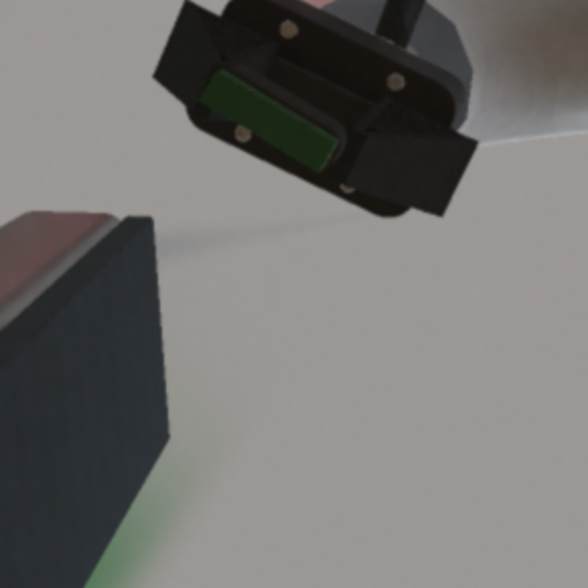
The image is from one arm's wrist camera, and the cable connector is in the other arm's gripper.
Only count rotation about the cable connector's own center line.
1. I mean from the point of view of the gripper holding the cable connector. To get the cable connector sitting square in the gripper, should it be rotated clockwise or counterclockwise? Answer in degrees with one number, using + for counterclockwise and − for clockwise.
-5.8

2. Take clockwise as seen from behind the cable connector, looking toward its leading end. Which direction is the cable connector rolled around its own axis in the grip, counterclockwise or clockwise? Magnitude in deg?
counterclockwise, 5.8°

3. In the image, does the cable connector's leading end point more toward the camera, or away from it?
toward

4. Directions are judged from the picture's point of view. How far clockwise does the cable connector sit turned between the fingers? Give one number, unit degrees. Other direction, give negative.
+5.8

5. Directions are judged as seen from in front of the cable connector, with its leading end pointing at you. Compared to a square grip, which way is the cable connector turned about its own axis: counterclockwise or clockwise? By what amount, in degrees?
clockwise, 5.8°
